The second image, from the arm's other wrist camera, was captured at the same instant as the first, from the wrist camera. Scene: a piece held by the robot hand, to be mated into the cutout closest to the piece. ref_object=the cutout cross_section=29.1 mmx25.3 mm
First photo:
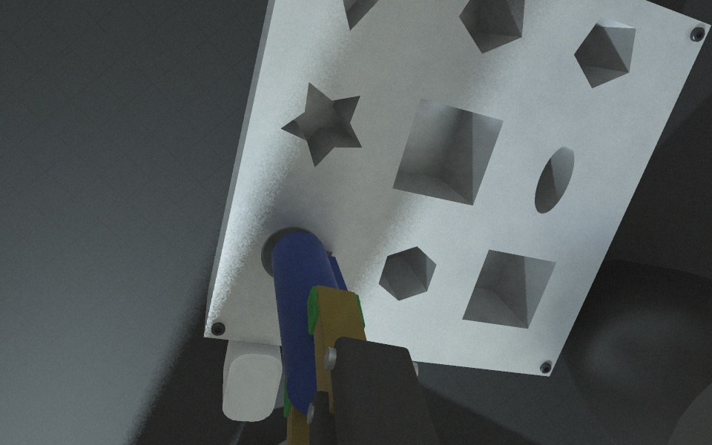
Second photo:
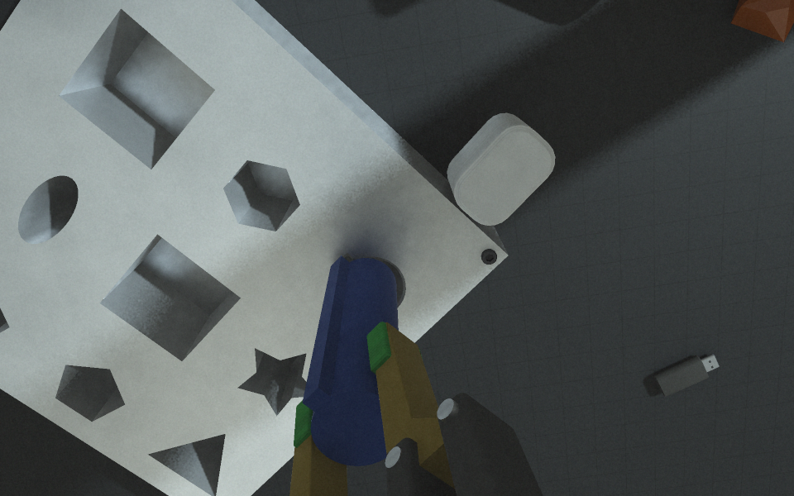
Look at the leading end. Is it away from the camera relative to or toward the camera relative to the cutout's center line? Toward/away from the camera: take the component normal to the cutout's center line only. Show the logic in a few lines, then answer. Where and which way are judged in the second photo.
The second photo: leading end at (366, 285), cutout at (372, 288)
The first photo: leading end at (298, 257), cutout at (292, 254)
Let g be the gap along the axis, d the offset away from the second photo's camera, and s the offset to the right in the second photo
s ≈ -2.4 mm
In the second photo it looks -0.8 mm out along the axis: 0.42 g + 0.91 d + 0.01 s = -0.8
In the first photo it looks 1.7 mm out along the axis: 0.43 g - 0.88 d + 0.2 s = 1.7
Solving: g = 1.7 mm, d = -1.6 mm
Answer: toward

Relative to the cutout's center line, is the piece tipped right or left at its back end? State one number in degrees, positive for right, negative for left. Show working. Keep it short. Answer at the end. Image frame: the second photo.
Leading end at (366, 285)
50 mm back along its center line: (361, 352)
If it were straight, that would be at (360, 351)
The difference has a component of 1.7 px right
At about 3.13 px/mm, that's 1.7 / 3.13 = 0.5 mm
Its back end leans asin(0.5 / 50) = 1° that way, so its leading end points left
Answer: +1

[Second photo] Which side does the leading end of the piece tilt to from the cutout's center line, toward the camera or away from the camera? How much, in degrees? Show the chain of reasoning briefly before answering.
If it were straight, the piece would be seen about 25° from end-on
It's seen about 25° from end-on
Its back end leans 25 - 25 = 0°
Answer: 0°

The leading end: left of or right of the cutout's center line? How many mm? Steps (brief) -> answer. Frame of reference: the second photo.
Leading end at (366, 285), cutout at (372, 288)
Gap along the axis ≈ 1.7 mm
Pushed straight in, it lands at (366, 284)
Its miss has a component of 5.9 px left
Scale that way ≈ 2.49 px/mm
Offset = 5.9 / 2.49 = 2.4 mm
Answer: left, 2.4 mm

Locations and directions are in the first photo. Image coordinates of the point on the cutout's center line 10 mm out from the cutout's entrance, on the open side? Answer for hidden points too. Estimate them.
(294, 264)

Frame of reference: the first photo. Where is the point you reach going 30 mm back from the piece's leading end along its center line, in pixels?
(306, 289)

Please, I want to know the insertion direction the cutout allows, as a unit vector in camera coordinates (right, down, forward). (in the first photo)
[-0.21, -0.37, 0.91]

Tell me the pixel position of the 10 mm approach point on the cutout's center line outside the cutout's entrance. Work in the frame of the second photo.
(371, 299)

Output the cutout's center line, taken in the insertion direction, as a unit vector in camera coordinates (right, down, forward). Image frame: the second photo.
[-0.01, -0.36, 0.93]

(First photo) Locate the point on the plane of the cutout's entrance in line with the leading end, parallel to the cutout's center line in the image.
(298, 255)
